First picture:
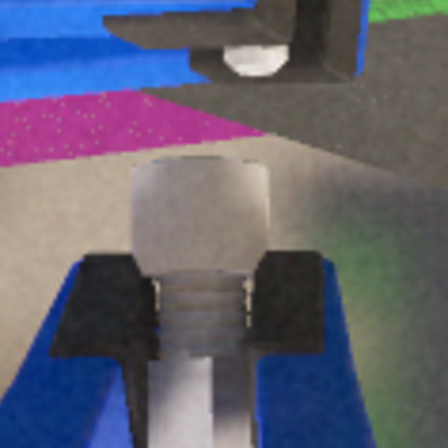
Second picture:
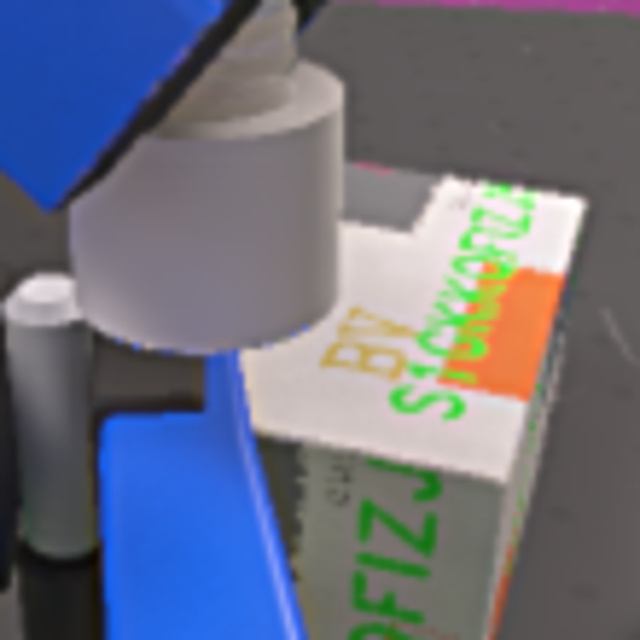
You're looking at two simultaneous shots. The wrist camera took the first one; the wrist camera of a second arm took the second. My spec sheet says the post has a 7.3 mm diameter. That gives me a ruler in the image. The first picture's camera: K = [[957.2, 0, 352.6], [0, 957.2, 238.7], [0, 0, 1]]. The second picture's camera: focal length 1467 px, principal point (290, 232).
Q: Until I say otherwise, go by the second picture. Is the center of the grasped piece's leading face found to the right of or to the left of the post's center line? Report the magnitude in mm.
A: Right, 11.6 mm
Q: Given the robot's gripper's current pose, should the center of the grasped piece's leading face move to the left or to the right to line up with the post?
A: Left
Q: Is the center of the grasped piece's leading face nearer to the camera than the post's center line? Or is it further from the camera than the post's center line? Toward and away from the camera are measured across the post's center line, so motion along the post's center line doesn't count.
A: Nearer
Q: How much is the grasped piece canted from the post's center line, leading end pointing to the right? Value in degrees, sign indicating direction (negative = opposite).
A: -1
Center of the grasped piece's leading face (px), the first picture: (199, 170)
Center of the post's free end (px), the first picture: (255, 69)
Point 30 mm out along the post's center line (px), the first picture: (255, 331)
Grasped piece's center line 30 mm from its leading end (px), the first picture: (204, 397)
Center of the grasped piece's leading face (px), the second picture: (207, 291)
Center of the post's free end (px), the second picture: (47, 288)
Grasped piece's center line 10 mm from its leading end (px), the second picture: (205, 154)
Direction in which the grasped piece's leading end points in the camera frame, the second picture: [-0.01, 0.91, 0.41]
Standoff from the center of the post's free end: 7.9 mm
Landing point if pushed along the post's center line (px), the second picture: (210, 391)
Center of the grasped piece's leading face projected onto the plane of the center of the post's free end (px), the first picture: (200, 112)
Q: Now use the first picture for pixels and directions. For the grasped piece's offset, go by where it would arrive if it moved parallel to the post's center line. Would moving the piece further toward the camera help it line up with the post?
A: Yes
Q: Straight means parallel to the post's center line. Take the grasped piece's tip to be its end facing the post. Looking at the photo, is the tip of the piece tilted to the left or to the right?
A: To the left.
